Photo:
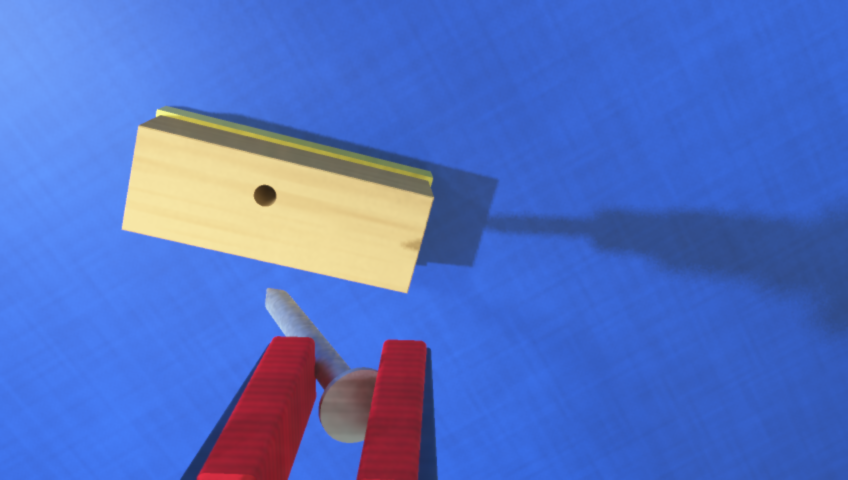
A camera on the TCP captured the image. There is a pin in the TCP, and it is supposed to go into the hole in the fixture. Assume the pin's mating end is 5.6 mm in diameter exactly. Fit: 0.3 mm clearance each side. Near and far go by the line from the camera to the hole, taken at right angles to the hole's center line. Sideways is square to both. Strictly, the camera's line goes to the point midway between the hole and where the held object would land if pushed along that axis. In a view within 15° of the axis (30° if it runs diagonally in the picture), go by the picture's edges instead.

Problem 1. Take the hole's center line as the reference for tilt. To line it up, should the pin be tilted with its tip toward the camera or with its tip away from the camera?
Tilt it 10° with its tip toward the camera.
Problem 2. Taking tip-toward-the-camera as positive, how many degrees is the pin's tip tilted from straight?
-10 degrees
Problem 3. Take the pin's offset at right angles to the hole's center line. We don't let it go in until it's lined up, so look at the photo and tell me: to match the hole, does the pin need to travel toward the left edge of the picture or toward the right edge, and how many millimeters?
Toward the left edge, 10 mm
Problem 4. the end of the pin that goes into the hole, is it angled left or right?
left
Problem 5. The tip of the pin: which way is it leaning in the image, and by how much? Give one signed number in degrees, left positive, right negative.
19°
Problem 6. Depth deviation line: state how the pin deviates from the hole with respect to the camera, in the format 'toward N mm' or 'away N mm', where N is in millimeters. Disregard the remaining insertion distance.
away 8 mm
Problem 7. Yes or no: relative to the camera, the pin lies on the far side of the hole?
Yes
